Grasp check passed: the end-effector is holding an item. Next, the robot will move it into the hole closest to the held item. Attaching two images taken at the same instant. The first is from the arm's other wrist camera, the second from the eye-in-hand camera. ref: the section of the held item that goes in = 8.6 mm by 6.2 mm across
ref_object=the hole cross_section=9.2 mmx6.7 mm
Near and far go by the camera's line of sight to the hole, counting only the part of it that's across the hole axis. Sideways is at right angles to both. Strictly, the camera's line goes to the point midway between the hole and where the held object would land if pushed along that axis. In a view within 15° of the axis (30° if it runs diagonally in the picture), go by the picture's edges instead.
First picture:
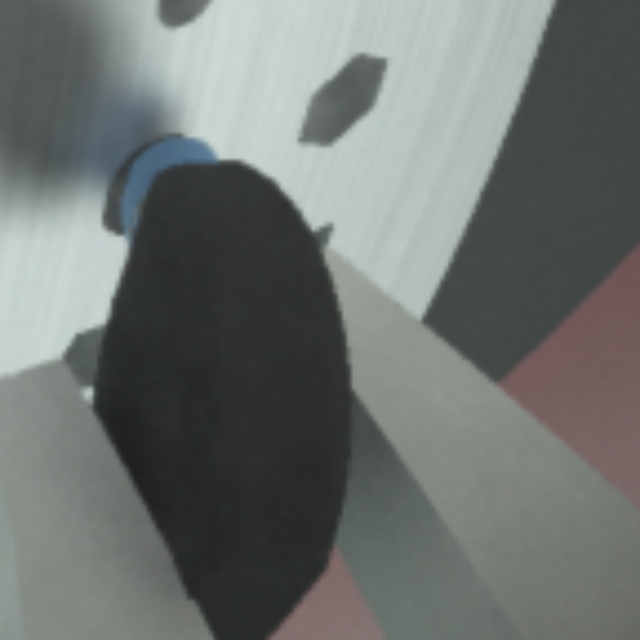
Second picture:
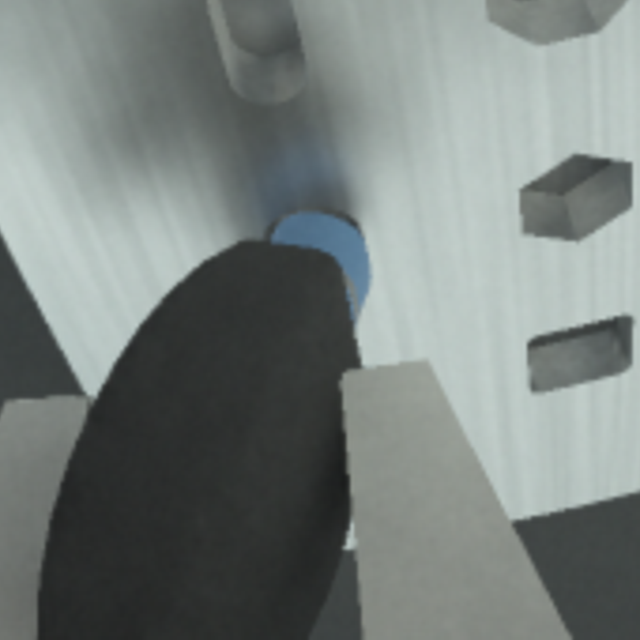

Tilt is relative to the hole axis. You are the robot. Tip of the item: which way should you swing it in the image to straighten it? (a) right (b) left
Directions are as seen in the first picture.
b
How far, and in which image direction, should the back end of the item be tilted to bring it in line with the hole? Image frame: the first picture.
18° to the right
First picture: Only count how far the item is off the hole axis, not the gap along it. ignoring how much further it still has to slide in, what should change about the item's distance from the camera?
make it farther
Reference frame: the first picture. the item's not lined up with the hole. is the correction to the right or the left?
to the left
